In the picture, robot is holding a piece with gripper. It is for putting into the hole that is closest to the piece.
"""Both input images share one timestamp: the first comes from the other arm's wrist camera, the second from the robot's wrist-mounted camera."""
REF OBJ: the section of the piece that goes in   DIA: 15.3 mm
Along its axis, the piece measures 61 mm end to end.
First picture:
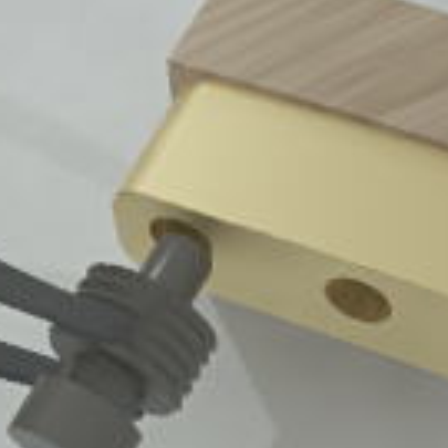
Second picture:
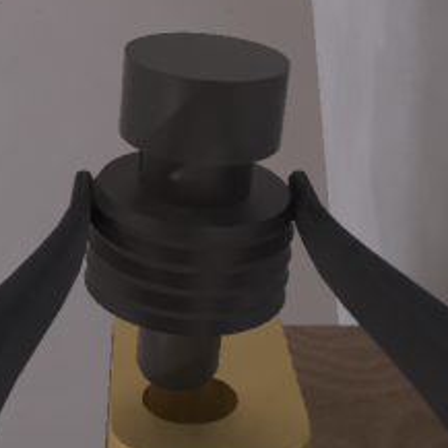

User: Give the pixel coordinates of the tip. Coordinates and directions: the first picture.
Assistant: (188, 250)
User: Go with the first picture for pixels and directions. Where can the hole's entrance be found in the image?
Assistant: (180, 240)
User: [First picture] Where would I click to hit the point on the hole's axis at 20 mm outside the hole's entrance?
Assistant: (145, 303)
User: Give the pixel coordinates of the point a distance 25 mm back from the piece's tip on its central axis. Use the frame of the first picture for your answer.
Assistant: (136, 333)
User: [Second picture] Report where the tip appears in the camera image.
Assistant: (176, 369)
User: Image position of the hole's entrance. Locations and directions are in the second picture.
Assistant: (189, 398)
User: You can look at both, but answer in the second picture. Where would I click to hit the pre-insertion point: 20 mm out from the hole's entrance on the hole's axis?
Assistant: (191, 295)
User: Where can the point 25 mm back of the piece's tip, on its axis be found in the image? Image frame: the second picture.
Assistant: (188, 247)
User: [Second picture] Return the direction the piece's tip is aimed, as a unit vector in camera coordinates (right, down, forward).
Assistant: [-0.08, 0.95, 0.30]
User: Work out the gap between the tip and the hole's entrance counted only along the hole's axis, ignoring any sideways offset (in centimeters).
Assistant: 0.3
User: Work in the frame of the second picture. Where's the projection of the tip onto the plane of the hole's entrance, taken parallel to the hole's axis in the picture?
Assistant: (176, 386)
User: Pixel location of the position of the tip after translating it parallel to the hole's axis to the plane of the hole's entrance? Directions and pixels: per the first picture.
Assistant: (194, 239)
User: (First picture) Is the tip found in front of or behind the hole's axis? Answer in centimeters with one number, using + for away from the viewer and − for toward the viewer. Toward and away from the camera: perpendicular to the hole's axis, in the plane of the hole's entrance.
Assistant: -0.4
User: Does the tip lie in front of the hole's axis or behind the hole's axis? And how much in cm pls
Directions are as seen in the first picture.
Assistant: 0.4 cm in front
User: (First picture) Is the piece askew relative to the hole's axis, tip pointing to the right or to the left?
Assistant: Right
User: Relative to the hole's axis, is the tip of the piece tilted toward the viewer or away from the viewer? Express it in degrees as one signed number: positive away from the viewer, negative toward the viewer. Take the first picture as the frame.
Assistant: -6
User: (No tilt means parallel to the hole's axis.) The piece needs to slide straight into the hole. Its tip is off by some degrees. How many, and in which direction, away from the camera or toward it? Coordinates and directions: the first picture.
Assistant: 6 degrees, toward the camera.
